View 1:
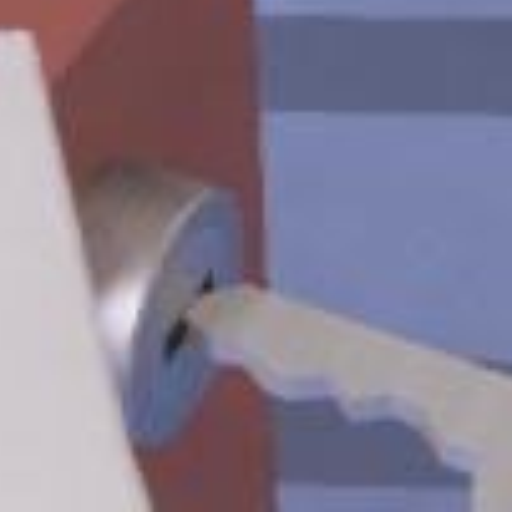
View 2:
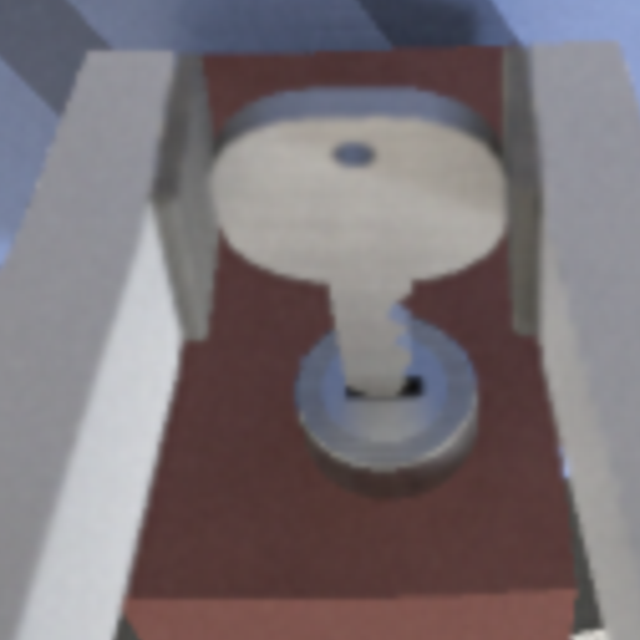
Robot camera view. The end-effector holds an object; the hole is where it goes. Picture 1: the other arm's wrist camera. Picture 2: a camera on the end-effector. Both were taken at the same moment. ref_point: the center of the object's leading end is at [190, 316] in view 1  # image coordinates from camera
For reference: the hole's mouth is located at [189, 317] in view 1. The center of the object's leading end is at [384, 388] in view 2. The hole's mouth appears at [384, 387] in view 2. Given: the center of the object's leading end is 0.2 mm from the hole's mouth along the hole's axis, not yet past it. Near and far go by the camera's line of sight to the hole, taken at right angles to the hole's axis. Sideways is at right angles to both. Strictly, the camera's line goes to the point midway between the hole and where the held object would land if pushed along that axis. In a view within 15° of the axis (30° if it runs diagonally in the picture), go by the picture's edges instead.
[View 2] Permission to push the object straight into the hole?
Yes. It's lined up and straight, so slide it straight in.
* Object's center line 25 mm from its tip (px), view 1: [485, 423]
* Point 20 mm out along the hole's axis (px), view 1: [422, 399]
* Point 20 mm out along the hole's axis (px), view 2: [372, 299]
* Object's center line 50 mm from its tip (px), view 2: [352, 123]
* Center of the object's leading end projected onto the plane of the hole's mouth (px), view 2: [384, 388]
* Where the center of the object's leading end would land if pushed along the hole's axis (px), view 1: [189, 316]
